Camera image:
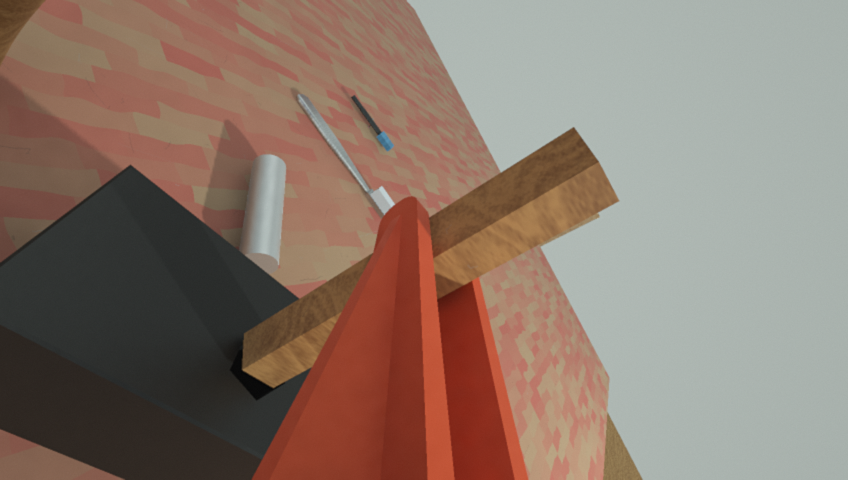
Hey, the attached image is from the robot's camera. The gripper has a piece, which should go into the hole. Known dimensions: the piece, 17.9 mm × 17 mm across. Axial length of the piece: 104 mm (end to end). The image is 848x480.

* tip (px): (265, 356)
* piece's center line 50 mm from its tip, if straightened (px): (395, 286)
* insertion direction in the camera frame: [-0.80, 0.46, 0.38]
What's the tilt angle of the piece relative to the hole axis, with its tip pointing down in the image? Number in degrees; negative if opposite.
2
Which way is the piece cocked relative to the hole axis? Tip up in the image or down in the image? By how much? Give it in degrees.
down, 2°
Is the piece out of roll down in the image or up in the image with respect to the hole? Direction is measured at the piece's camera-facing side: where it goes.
down
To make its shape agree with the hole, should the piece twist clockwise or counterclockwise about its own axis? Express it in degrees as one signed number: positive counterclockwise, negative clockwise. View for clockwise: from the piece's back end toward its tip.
-20
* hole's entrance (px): (259, 366)
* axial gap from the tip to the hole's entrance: 2.1 mm
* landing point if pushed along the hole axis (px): (260, 359)
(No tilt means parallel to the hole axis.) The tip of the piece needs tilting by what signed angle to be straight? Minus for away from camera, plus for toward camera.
-2°
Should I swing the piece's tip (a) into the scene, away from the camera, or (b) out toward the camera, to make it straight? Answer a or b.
a
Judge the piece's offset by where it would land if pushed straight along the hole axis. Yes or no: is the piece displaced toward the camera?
No
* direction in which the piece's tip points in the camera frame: [-0.80, 0.49, 0.34]
